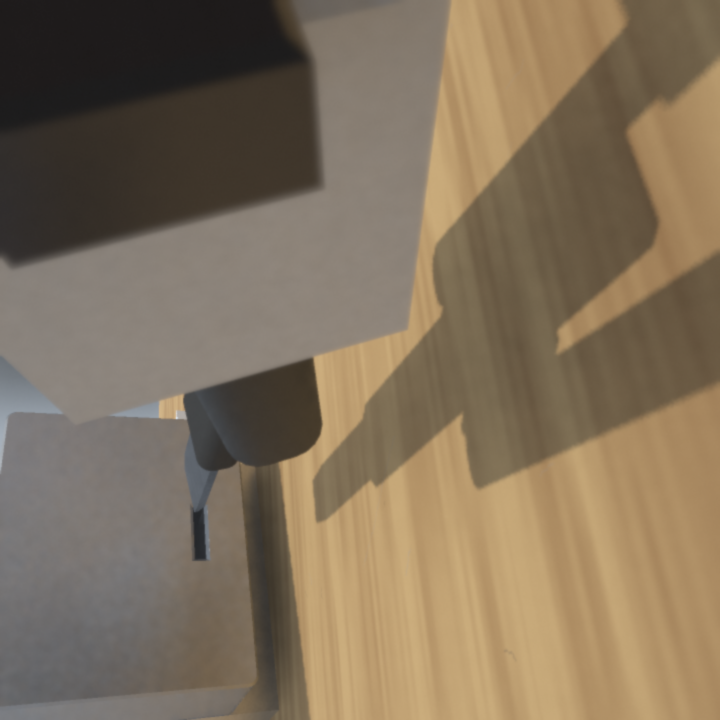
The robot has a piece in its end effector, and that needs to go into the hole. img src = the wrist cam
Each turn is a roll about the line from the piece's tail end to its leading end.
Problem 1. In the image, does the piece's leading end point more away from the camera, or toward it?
Away
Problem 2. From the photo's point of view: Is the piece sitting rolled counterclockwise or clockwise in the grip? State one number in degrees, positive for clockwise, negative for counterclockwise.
0
